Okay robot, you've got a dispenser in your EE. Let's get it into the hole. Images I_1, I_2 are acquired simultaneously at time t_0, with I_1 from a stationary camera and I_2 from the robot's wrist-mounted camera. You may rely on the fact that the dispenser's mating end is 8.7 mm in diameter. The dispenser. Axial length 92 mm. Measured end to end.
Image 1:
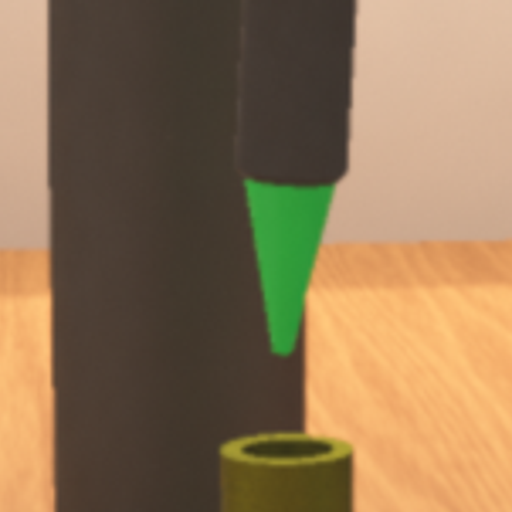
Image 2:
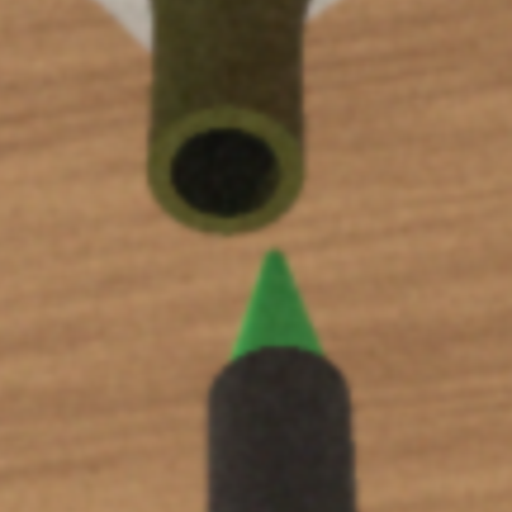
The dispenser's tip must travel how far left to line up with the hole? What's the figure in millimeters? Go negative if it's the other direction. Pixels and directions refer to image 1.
-0.4

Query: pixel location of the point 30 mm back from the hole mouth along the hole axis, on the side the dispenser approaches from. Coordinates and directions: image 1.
(284, 148)

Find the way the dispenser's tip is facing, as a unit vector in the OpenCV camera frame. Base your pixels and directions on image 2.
[-0.03, -0.72, 0.70]

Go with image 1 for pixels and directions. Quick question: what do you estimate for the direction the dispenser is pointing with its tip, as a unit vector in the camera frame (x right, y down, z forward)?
[-0.08, 0.98, 0.18]

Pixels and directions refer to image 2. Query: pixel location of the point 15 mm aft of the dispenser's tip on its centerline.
(278, 377)

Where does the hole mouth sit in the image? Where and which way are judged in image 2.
(225, 173)

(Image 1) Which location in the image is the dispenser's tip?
(282, 351)

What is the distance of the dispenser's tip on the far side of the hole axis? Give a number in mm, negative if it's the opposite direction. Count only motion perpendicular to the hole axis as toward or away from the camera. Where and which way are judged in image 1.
-4.0

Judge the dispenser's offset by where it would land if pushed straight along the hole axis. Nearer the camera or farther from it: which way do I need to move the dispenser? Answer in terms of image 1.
Farther from it.

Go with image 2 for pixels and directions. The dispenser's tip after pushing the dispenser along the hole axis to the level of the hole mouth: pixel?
(274, 174)

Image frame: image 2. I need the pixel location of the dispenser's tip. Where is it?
(274, 258)

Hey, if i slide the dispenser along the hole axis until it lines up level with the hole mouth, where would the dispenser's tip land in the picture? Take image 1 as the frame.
(283, 458)

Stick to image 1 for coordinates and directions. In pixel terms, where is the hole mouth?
(287, 448)

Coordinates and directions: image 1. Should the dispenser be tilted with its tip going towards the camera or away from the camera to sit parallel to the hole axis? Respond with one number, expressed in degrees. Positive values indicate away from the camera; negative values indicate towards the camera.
-1

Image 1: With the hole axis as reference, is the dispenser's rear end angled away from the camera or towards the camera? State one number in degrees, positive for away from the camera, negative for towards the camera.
-1

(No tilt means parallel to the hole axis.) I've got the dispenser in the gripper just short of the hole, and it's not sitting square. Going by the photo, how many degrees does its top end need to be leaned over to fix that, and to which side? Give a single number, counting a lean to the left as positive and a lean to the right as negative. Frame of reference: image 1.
3°

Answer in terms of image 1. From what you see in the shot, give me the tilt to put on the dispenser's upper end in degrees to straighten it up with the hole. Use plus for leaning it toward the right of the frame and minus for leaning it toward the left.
-3°
